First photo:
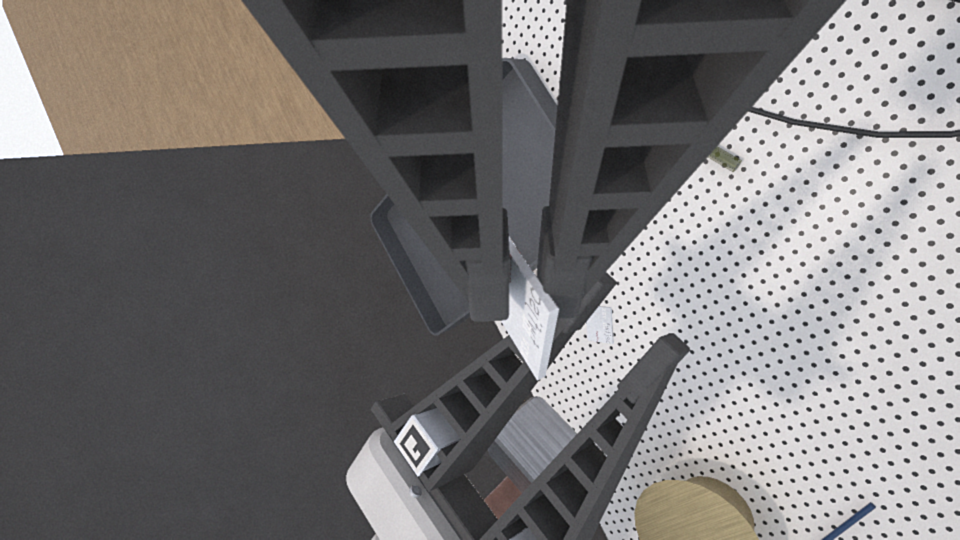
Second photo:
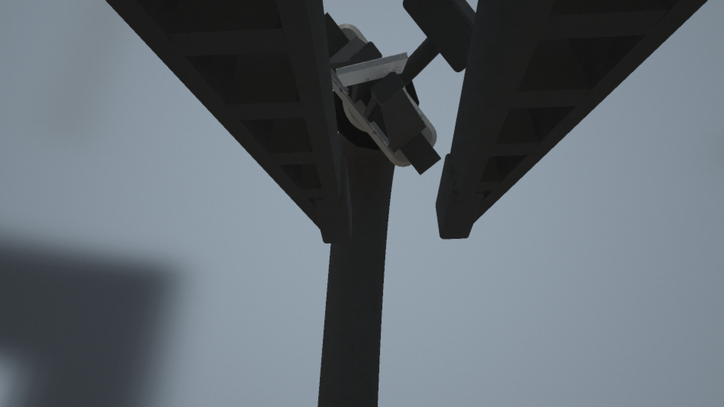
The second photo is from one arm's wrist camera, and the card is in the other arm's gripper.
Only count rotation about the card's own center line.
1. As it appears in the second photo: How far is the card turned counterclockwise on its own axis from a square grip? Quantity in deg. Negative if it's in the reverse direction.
-26.2
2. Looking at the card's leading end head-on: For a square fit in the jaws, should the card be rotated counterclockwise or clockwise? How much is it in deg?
26.2° counterclockwise
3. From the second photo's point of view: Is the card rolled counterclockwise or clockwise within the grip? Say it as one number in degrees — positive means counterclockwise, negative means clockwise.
-26.2
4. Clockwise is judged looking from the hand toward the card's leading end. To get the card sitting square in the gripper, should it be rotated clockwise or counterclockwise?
Clockwise
